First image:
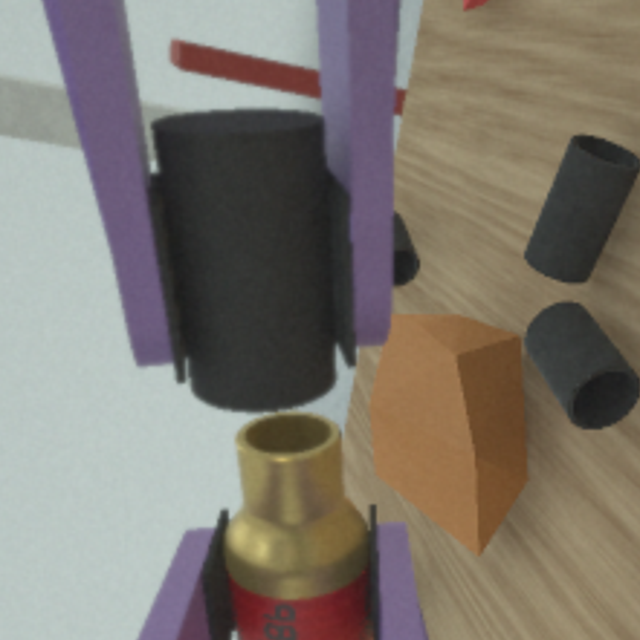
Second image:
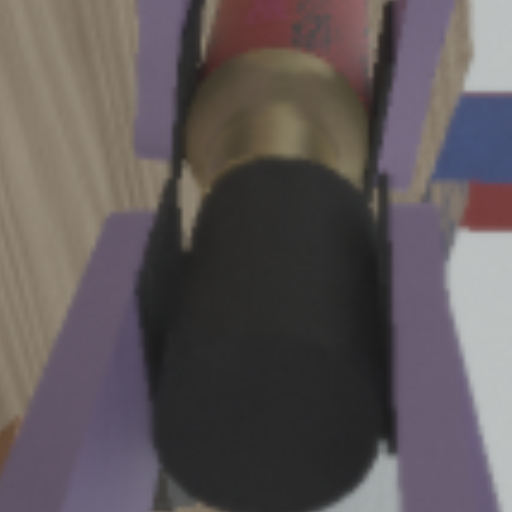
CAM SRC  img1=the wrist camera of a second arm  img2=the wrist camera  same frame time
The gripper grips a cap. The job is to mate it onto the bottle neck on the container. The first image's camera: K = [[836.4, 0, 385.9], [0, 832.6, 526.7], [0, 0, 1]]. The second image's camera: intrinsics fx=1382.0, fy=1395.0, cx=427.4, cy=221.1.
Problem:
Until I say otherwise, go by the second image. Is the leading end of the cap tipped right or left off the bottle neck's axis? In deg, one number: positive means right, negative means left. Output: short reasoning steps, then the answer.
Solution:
Leading end at (286, 239)
30 mm back along its center line: (268, 417)
If it were straight, that would be at (268, 417)
The difference has a component of 0.0 px left
At about 11.91 px/mm, that's 0.0 / 11.91 = 0.0 mm
Its back end leans asin(0.0 / 30) = 0° that way
Final answer: 0

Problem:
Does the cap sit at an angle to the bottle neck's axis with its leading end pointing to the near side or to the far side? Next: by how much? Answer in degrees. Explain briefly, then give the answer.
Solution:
If it were straight, the cap would be seen about 30° from end-on
It's seen about 30° from end-on
Its back end leans 30 - 30 = 0°
Final answer: 0°

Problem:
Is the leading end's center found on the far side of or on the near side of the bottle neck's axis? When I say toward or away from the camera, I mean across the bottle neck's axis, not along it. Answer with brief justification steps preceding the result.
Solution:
The second image: leading end at (286, 239), bottle neck at (267, 216)
The first image: leading end at (264, 382), bottle neck at (288, 433)
Let g be the gap along the axis, d the offset away from the second image's camera, and s the offset to the right in the second image
s ≈ 2.3 mm
In the second image it looks 2.1 mm out along the axis: 0.48 g + 0.88 d - 0.01 s = 2.1
In the first image it looks 7.0 mm out along the axis: 0.89 g + 0.45 d + 0.04 s = 7.0
Solving: g = 9.0 mm, d = -2.5 mm
Final answer: Near side
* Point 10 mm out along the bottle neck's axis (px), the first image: (282, 367)
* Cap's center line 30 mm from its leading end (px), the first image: (240, 137)
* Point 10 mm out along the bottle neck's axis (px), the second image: (261, 263)
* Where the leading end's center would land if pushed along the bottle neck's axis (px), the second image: (291, 198)
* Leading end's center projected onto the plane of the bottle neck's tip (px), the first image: (270, 442)
